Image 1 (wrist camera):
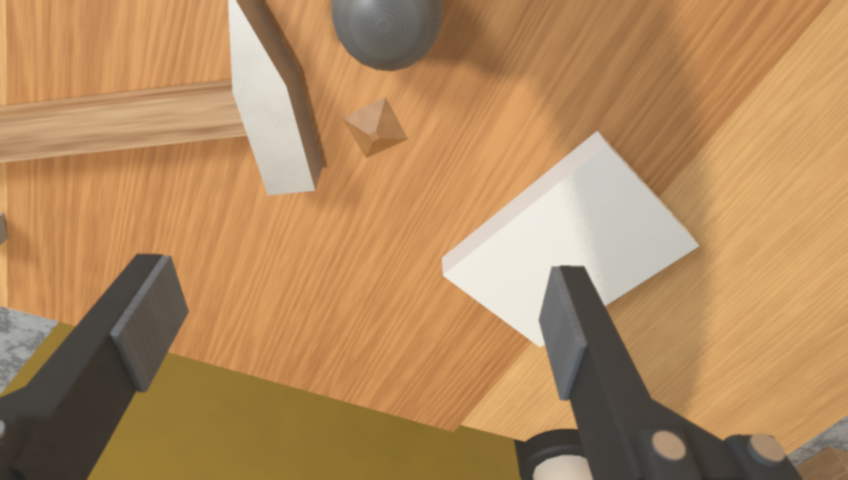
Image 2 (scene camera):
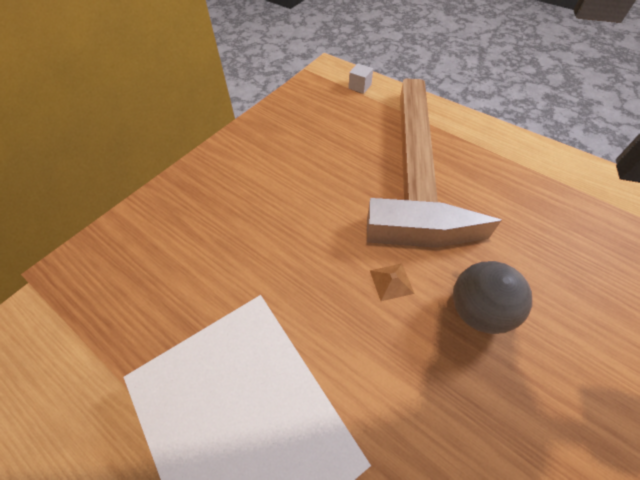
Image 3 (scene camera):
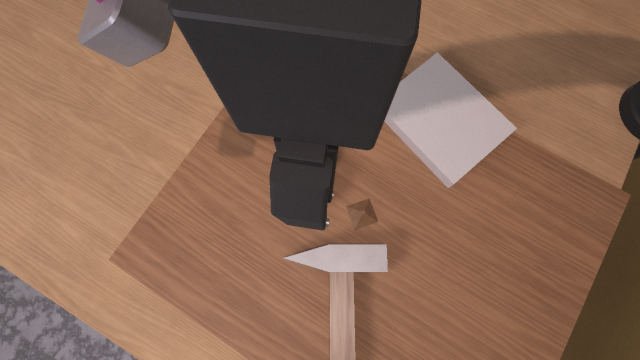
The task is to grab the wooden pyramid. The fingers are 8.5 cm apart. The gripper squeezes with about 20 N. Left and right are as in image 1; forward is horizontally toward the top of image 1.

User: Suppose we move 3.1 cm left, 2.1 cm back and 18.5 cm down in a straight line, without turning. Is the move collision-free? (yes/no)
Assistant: no
